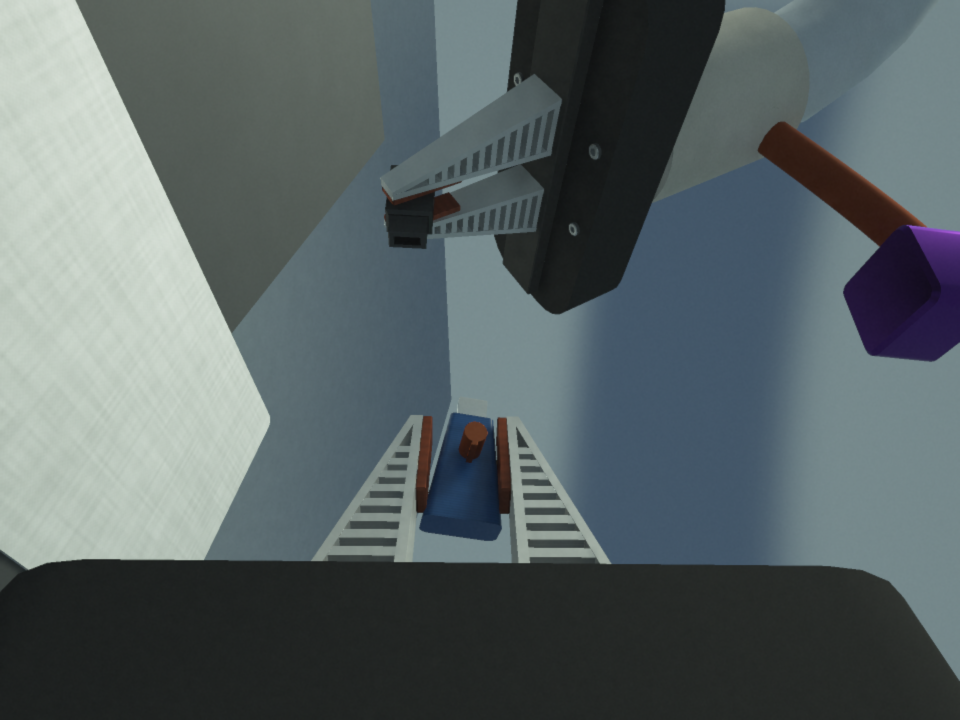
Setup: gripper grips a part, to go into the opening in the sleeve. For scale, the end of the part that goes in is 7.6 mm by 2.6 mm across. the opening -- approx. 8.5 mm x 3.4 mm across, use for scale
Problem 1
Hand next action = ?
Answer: Tilt the part's tail end 5 deg right and 4 deg to the far side, pivoting on its tip. Roll it 6 deg counterclockwise, as seen from its tail end. Move the part 21.4 mm left and 2.4 mm to the near side. Then guide it straight in.

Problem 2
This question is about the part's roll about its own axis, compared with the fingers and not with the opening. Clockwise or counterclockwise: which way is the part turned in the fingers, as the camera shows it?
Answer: clockwise

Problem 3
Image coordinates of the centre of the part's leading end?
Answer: (472, 401)

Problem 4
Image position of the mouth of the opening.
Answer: (407, 241)

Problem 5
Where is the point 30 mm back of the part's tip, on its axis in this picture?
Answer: (462, 504)

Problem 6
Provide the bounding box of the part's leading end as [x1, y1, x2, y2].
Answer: [458, 396, 487, 406]

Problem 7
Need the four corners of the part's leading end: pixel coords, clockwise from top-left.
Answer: (459, 396), (487, 400), (485, 406), (458, 401)

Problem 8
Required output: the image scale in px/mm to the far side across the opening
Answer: 2.3

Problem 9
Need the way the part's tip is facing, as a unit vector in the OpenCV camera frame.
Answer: [0.07, -0.77, 0.63]

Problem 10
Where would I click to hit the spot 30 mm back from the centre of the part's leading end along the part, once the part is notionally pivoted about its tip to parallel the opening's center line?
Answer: (471, 508)

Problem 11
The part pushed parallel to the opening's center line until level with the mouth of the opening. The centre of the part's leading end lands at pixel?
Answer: (474, 251)
